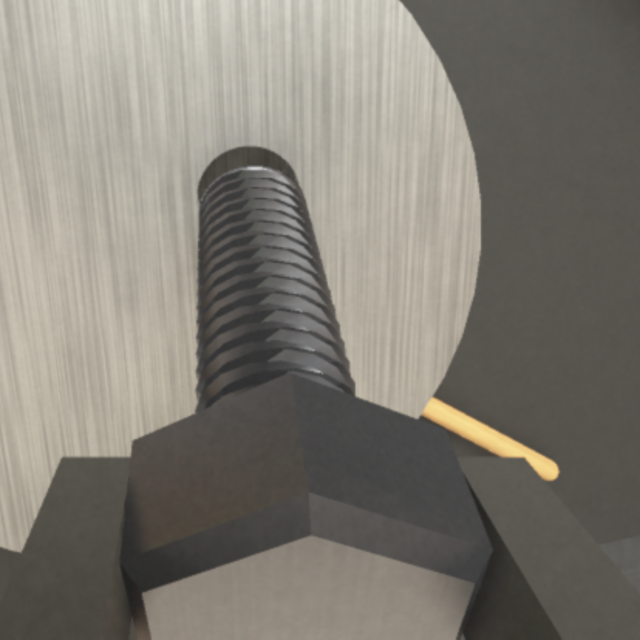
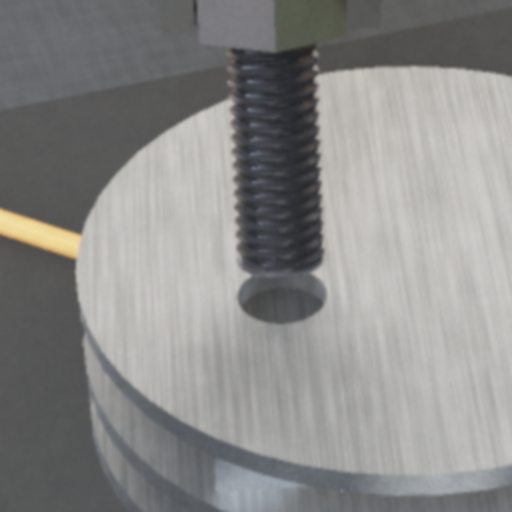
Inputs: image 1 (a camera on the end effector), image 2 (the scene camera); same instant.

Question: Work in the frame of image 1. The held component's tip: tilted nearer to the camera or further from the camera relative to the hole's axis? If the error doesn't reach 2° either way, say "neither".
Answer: nearer

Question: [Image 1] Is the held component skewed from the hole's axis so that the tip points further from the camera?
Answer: no

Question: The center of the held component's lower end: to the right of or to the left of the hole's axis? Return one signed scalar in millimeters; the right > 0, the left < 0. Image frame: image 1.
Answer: 0.0

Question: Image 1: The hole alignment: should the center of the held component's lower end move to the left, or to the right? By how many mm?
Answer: 0.0 mm

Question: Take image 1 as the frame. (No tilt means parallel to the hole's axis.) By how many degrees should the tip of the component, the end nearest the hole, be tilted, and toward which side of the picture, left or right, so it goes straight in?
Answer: 4° to the left

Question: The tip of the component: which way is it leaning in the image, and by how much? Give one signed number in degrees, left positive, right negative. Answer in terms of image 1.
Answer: -4°
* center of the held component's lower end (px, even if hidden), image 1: [252, 210]
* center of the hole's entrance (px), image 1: [248, 196]
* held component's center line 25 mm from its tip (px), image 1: [263, 304]
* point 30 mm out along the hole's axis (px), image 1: [262, 252]
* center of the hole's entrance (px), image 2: [282, 295]
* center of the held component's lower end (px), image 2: [280, 263]
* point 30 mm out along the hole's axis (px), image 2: [277, 187]
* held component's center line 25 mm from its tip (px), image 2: [276, 156]
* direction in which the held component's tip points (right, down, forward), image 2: [0.03, 0.91, 0.41]
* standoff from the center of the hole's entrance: 9.0 mm
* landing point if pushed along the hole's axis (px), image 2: [282, 295]
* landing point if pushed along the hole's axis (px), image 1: [248, 196]
